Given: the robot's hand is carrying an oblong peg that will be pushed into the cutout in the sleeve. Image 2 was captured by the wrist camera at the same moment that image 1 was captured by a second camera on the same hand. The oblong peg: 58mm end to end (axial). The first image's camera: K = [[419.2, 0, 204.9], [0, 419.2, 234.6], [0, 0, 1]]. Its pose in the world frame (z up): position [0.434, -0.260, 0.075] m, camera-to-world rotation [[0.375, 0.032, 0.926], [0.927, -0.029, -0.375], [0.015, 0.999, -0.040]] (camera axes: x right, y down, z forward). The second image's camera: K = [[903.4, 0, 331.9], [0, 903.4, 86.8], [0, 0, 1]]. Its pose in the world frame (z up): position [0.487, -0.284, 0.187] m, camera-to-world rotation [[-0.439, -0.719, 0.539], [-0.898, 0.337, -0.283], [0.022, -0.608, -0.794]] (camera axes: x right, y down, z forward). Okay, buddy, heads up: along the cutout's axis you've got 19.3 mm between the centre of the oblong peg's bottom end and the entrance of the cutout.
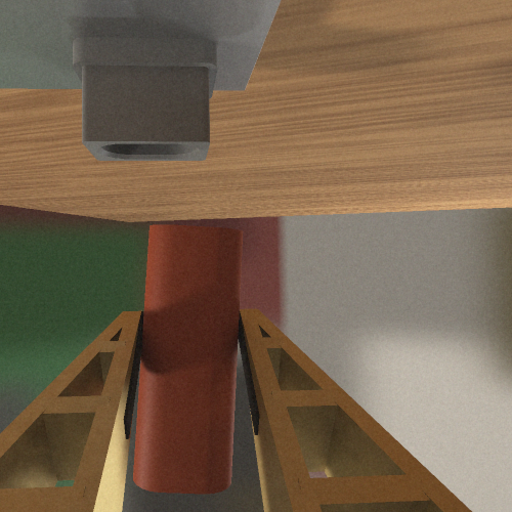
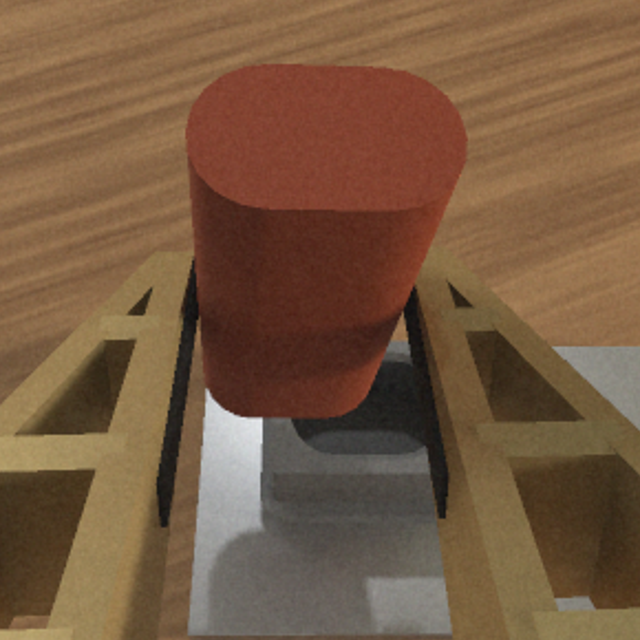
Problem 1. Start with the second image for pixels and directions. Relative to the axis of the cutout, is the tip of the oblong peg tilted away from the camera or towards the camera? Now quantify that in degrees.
2° away
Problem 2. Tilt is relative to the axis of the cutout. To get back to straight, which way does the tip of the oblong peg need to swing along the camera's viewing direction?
Toward the camera
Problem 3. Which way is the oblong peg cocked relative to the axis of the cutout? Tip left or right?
Left
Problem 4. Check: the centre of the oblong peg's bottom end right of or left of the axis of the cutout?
Left
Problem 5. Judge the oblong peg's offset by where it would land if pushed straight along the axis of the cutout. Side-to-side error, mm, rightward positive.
-11.2 mm
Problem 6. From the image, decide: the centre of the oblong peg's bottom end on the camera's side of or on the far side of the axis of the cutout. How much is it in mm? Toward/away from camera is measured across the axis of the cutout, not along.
1.9 mm to the camera's side
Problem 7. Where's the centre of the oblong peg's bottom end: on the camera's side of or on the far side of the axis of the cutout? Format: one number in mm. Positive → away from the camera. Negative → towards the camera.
-1.9
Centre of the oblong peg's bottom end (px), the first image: (196, 229)
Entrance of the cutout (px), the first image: (149, 152)
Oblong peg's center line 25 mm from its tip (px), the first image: (190, 332)
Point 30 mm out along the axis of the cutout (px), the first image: (150, 273)
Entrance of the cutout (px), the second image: (366, 404)
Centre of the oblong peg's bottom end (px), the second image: (289, 365)
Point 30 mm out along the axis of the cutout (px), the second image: (378, 325)
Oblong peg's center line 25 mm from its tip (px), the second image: (301, 292)
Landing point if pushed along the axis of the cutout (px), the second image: (291, 412)
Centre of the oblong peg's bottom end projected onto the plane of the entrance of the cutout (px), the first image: (195, 150)
